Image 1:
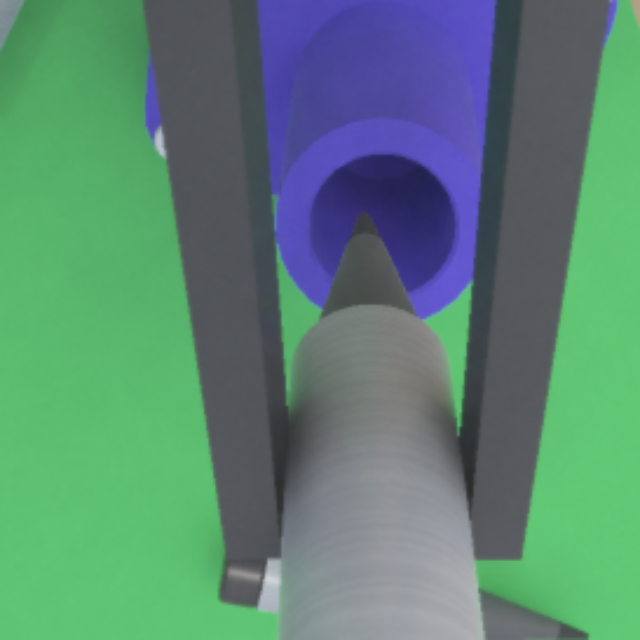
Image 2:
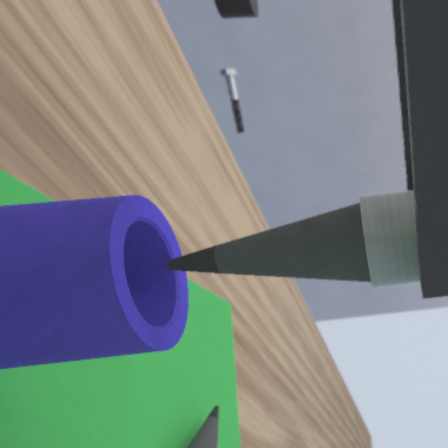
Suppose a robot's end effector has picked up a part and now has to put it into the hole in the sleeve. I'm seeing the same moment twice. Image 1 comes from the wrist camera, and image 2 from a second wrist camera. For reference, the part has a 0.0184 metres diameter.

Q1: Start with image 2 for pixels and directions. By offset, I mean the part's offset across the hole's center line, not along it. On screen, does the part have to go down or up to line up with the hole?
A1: Down
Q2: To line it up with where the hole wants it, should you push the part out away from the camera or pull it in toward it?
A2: Push out
